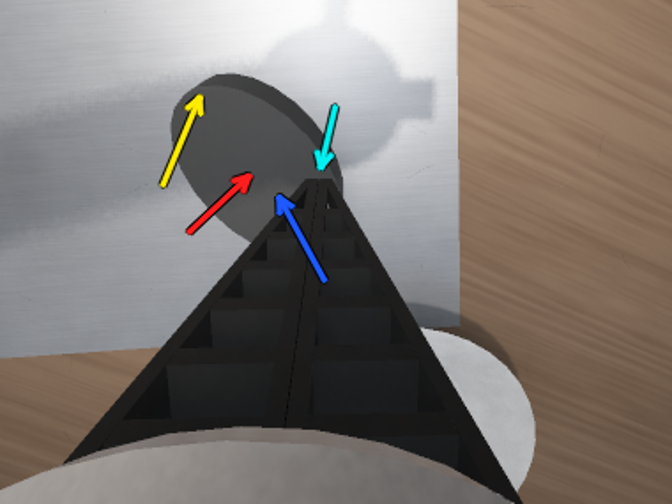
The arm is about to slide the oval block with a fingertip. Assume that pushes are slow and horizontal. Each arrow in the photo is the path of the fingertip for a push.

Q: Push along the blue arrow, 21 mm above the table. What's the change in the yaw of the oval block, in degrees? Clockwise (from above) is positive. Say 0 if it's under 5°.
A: 0

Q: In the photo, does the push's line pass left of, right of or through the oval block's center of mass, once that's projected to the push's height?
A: Through it

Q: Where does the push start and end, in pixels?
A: From (324, 280) to (279, 197)
